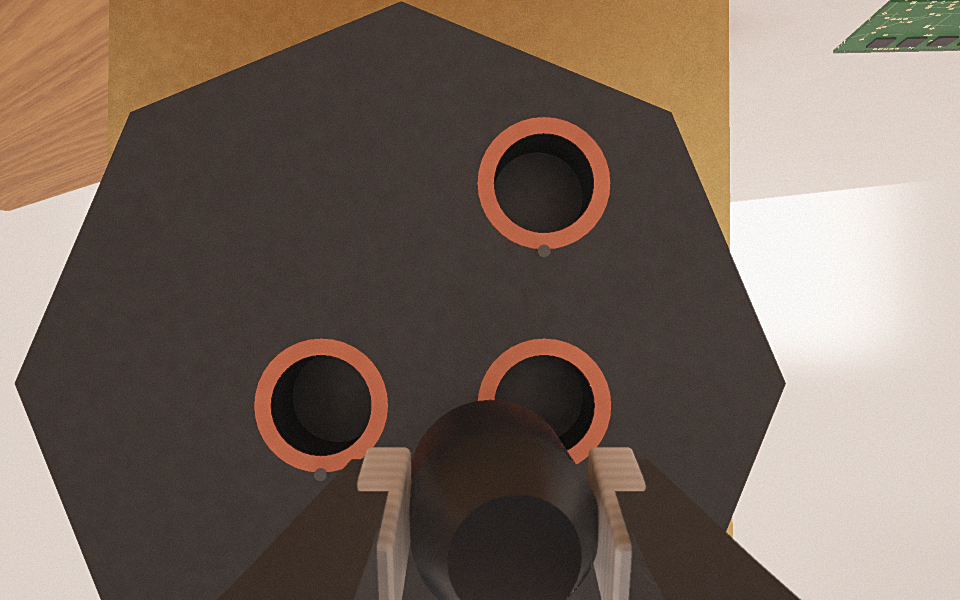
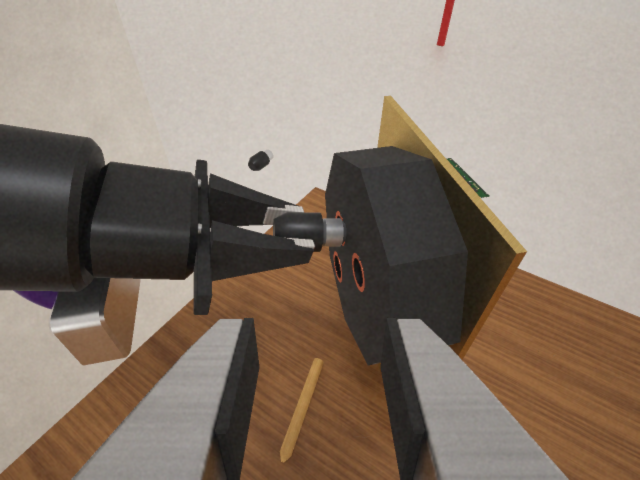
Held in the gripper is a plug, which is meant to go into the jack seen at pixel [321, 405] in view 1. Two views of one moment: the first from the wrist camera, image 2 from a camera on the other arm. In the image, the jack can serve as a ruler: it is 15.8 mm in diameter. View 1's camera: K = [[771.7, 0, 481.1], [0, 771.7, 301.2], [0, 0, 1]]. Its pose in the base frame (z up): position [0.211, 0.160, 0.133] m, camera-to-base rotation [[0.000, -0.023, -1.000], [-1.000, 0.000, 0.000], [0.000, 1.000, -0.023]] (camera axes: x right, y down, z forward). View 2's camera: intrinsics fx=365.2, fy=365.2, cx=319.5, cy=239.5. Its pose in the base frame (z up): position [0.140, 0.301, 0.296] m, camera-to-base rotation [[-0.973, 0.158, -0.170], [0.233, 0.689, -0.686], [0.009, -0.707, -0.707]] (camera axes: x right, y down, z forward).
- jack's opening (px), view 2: (358, 272)
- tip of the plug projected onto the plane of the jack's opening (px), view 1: (479, 445)
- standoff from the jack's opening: 1.1 mm
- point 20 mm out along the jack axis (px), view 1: (289, 422)
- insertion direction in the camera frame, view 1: [0.00, 0.02, 1.00]
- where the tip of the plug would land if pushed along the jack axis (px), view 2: (345, 232)
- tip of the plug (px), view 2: (343, 232)
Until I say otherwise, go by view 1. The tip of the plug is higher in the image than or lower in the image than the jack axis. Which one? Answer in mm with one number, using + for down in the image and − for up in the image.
+6.3
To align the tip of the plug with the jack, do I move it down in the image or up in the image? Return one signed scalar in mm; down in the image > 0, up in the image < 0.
-6.3
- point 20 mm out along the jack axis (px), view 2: (321, 279)
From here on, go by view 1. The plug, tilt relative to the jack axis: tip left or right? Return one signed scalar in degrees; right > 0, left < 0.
-5.5
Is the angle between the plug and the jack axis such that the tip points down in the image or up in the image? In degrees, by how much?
up, 7.9 deg
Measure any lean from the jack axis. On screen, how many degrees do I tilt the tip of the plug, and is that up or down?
7.9°, down
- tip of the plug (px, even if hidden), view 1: (479, 446)
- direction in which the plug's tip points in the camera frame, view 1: [-0.10, -0.11, 0.99]
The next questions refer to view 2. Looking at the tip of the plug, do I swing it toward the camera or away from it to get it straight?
Toward
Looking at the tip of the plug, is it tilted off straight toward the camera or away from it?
Away
